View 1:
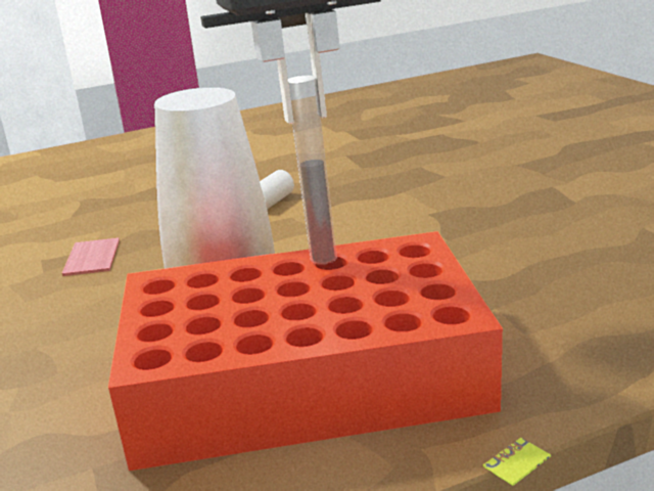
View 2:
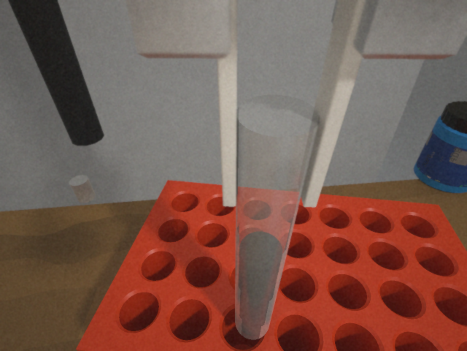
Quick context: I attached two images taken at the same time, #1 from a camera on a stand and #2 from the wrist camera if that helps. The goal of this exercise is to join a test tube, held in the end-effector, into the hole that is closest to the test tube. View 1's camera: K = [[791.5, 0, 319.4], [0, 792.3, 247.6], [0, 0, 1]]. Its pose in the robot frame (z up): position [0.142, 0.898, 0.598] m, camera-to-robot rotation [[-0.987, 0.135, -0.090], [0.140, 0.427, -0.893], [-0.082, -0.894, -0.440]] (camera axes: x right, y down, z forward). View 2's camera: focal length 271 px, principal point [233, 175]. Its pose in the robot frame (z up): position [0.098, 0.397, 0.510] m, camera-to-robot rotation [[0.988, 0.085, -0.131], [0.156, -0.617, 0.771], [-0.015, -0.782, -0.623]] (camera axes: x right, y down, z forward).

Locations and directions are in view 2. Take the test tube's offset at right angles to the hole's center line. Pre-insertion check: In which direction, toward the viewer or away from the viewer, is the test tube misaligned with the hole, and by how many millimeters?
Away from the viewer, 1 mm
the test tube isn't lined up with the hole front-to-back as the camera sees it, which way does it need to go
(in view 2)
forward, toward the camera
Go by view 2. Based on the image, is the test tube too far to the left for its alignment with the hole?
No
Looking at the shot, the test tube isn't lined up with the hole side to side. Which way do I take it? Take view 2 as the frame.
Left
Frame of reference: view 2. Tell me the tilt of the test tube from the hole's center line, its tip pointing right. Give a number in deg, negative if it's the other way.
-1.1
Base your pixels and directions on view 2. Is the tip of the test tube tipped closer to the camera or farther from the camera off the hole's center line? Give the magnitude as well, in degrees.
4.0 degrees farther
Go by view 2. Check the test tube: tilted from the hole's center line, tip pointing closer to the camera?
No
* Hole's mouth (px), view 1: [331, 261]
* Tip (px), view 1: [323, 259]
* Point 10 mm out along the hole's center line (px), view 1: [329, 247]
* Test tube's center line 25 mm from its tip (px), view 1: [319, 222]
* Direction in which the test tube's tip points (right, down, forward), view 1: [0.12, 0.92, 0.38]
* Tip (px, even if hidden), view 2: [252, 320]
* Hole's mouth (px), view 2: [242, 325]
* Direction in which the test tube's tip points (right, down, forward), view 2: [0.00, 0.74, 0.68]
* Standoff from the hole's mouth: 3 mm
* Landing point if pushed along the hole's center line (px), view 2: [251, 323]
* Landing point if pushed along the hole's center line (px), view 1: [324, 263]
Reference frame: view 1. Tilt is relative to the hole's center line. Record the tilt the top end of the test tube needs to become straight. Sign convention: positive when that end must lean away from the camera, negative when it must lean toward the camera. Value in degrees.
-3.8°
